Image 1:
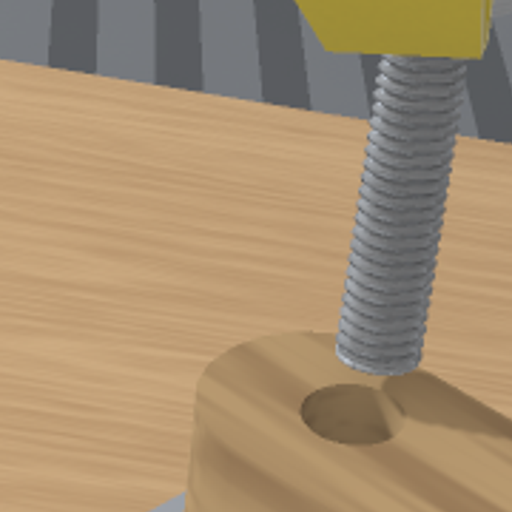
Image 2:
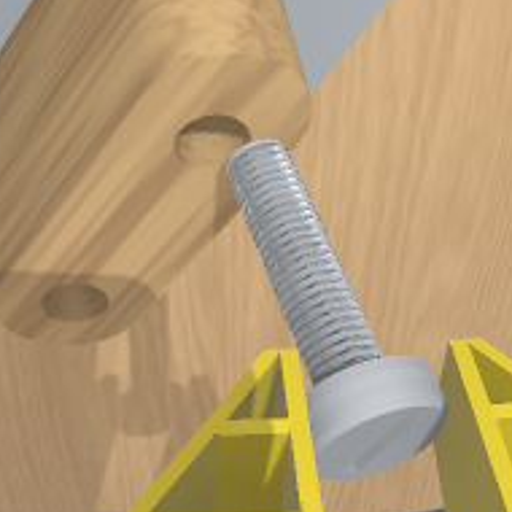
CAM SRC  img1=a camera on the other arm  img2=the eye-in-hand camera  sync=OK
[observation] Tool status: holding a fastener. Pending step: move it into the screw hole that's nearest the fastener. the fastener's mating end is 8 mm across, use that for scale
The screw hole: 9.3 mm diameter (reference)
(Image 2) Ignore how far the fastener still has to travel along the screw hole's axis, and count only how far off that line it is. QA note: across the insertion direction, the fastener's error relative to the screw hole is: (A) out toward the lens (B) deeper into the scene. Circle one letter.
B
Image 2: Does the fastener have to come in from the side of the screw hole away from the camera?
Yes
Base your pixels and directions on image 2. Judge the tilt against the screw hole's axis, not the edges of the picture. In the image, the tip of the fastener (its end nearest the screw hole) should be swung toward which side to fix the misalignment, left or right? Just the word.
right
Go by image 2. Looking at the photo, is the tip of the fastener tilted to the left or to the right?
To the left.
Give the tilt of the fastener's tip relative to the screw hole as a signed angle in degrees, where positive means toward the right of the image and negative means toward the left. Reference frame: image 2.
-8°
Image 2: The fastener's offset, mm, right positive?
5 mm
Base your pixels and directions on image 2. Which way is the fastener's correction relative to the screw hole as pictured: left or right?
Left
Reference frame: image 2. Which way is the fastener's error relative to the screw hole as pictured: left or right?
Right
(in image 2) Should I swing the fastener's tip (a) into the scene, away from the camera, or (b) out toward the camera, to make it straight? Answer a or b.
a
